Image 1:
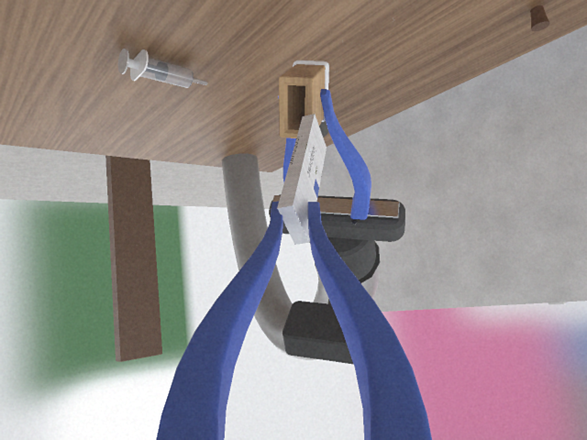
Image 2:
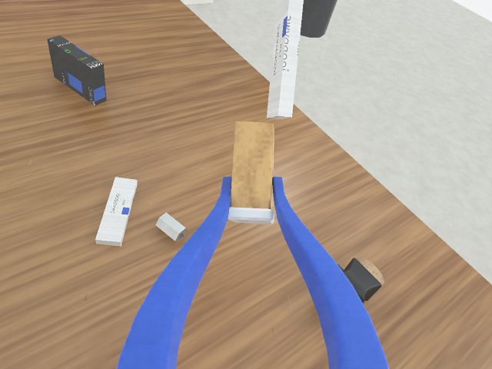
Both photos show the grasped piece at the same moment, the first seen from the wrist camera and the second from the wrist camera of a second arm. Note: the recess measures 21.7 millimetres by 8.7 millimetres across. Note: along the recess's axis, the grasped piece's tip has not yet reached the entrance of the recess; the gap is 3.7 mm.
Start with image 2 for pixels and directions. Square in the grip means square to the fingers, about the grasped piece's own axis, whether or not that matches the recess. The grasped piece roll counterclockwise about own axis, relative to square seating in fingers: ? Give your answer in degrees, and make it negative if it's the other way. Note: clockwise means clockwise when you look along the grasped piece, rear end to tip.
+20

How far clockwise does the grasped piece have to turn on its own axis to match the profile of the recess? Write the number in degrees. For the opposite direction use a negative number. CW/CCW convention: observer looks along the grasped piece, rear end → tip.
+17

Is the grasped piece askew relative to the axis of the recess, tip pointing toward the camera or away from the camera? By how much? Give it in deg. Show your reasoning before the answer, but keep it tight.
Tip at (278, 117)
30 mm back along its center line: (285, 48)
If it were straight, that would be at (281, 54)
The difference has a component of 8.2 px toward the camera
At about 1.13 px/mm, that's 8.2 / 1.13 = 7.3 mm
Its rear end leans asin(7.3 / 30) = 14° that way, so its tip points away from the camera
Final answer: Away, 14 degrees

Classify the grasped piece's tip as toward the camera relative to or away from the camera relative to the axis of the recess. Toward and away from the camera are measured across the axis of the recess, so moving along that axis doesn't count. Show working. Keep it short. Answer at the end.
Image 2: tip at (278, 117), recess at (256, 131)
Image 1: tip at (314, 132), recess at (295, 109)
Let g be the gap along the axis, d the offset away from image 2's camera, and s the offset to the right in image 2
s ≈ 9.9 mm
In image 2 it looks 6.5 mm out along the axis: 0.96 g - 0.28 d + 0.01 s = 6.5
In image 1 it looks 14.2 mm across the axis (right is positive): -0.67 d + 0.74 s = 14.2
Solving: g = 3.7 mm, d = -10.3 mm
Final answer: Toward
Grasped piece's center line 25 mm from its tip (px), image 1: (308, 161)
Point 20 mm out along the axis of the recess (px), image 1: (286, 119)
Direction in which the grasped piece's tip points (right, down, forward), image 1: [0.14, -0.67, 0.73]
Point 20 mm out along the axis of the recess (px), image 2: (258, 91)
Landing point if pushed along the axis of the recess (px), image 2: (278, 126)
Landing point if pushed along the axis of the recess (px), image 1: (316, 129)
